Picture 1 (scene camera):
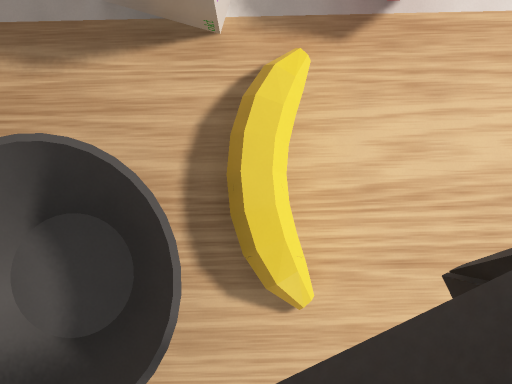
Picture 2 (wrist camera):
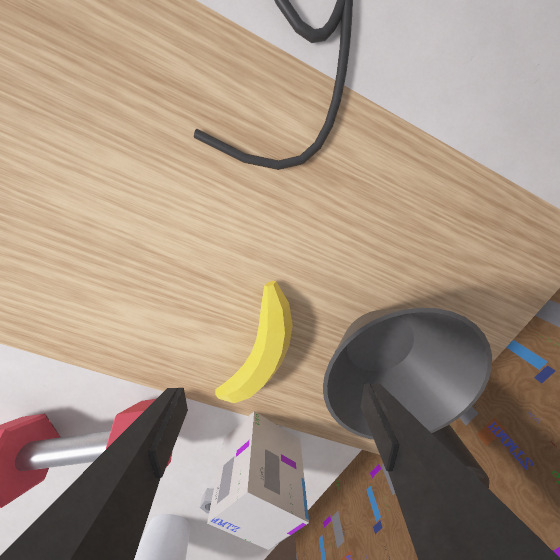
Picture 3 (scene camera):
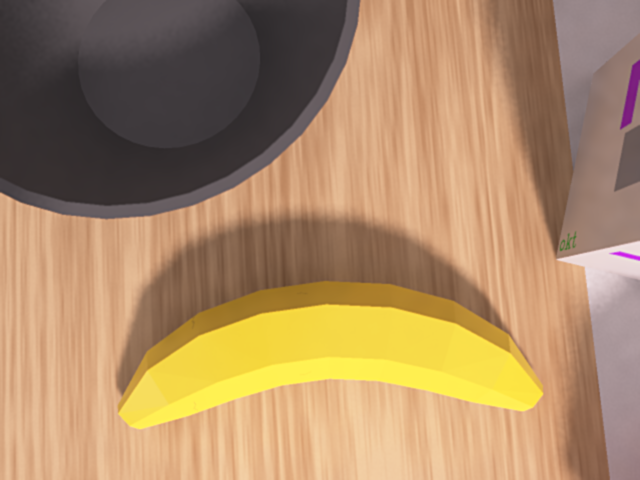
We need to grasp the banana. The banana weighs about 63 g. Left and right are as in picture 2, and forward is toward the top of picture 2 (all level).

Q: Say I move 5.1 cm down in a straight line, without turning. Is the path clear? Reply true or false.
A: true
